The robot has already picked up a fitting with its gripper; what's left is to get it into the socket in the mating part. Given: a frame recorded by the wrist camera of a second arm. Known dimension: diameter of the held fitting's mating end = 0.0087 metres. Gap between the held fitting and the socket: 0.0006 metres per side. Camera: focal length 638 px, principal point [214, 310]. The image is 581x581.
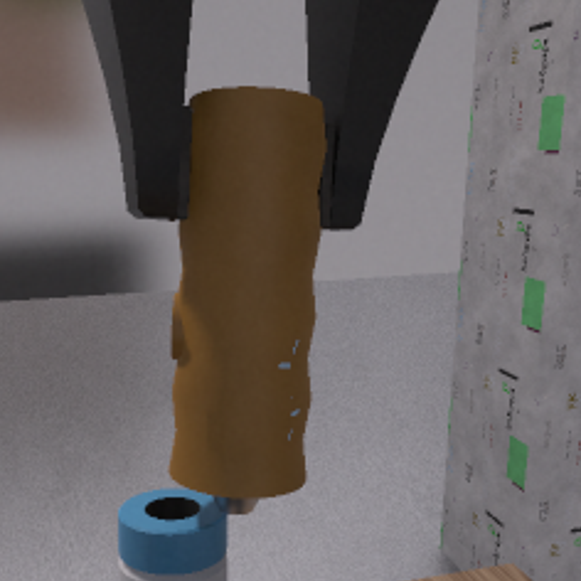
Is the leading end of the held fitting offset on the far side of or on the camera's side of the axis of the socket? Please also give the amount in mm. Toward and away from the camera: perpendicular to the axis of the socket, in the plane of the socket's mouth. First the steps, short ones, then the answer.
Tip at [235, 507], socket at [172, 508]
Gap along the axis ≈ 1.3 mm
Pushed straight in, it lands at [235, 515]
Its miss has a component of 7.4 px towards the camera
Scale that way ≈ 2.4 px/mm
Offset = 7.4 / 2.4 = 3.1 mm
Answer: Camera's side, 3.1 mm
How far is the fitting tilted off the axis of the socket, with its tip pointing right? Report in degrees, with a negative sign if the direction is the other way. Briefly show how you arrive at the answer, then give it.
Tip at [235, 507]
50 mm back along its center line: [250, 212]
If it were straight, that would be at [236, 212]
The difference has a component of 13.9 px right
At about 6.11 px/mm, that's 13.9 / 6.11 = 2.3 mm
Its back end leans asin(2.3 / 50) = 3° that way, so its tip points left
Answer: -3
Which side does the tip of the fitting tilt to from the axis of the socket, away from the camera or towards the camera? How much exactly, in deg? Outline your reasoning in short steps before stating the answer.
If it were straight, the fitting would be seen about 67° from end-on
It's seen about 68° from end-on
Its back end leans 68 - 67 = 1° away from the camera, so its tip points towards the camera
Answer: Towards, 1°
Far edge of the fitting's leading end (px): [234, 501]
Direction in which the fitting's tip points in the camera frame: [-0.05, 1.00, 0.09]
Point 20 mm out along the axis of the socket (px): [172, 396]
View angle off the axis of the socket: 67°
